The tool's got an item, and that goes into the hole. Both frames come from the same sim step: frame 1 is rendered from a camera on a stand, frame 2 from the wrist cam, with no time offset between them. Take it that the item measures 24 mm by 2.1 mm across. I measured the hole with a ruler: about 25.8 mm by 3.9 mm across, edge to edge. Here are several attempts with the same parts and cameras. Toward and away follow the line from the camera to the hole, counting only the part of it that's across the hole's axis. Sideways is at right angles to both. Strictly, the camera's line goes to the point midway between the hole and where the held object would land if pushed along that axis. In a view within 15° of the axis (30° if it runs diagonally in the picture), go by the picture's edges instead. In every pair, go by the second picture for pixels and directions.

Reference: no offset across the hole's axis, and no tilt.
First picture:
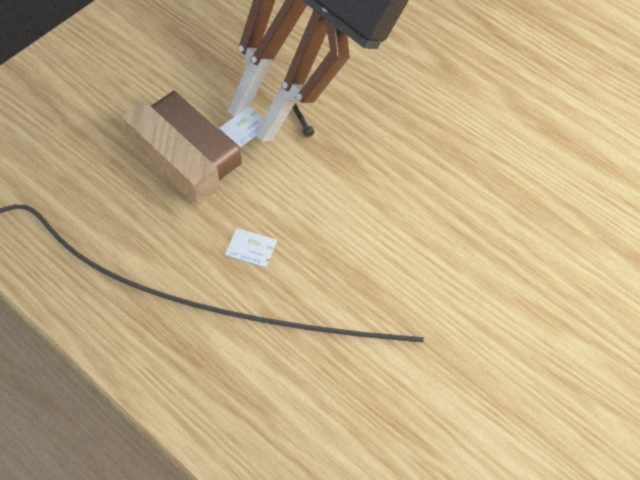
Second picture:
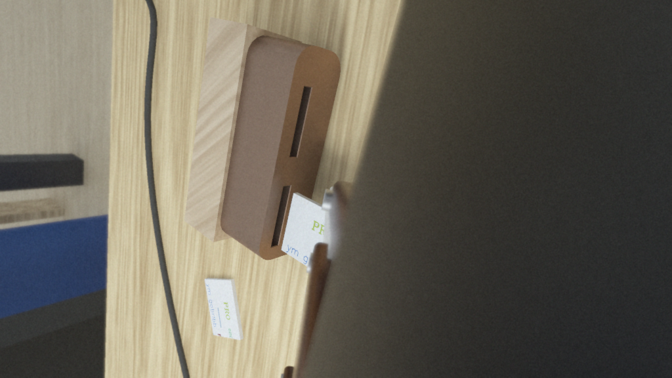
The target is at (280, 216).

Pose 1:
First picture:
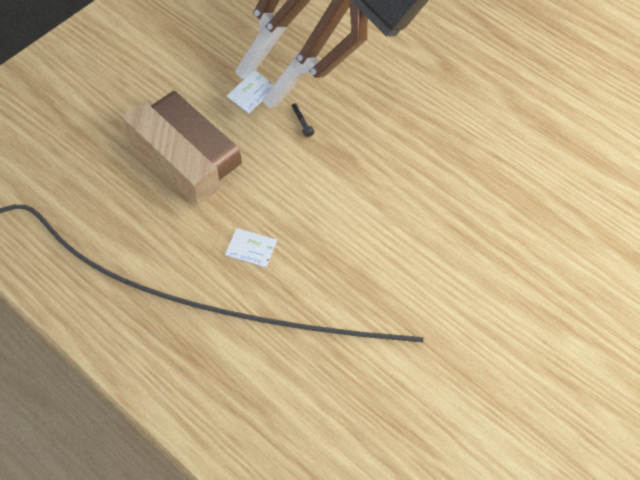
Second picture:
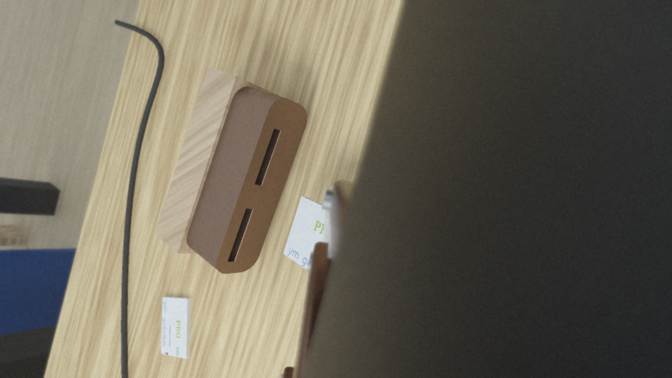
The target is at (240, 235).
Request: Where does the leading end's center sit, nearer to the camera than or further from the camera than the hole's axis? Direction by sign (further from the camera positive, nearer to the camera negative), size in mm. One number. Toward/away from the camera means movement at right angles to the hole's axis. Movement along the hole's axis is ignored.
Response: -10
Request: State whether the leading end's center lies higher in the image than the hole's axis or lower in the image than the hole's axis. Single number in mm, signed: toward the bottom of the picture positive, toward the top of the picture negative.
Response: -16
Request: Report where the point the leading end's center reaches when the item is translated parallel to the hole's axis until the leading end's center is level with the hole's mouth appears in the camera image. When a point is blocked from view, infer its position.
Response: (248, 197)
